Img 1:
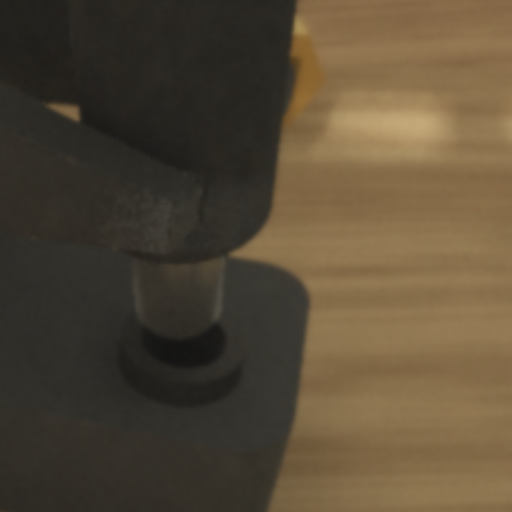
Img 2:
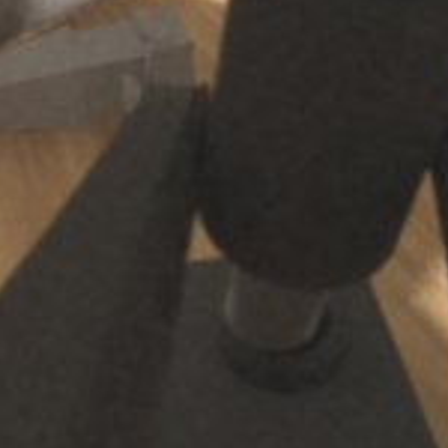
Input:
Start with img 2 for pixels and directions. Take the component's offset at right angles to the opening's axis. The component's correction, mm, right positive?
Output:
2 mm
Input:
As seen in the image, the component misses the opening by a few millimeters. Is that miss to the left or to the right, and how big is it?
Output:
To the left, 2 mm
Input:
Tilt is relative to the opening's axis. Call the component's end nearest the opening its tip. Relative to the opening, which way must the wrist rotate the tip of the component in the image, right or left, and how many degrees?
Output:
Right, 9 degrees
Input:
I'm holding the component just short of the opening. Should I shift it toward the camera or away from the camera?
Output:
I should shift it away from the camera.
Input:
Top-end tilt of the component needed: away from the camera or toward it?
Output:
The top end needs tilting 2° away from the camera.
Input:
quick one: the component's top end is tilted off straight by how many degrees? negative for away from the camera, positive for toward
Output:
+2°
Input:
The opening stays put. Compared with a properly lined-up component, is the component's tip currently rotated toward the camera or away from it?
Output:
The tip is rotated 2° away from the camera.
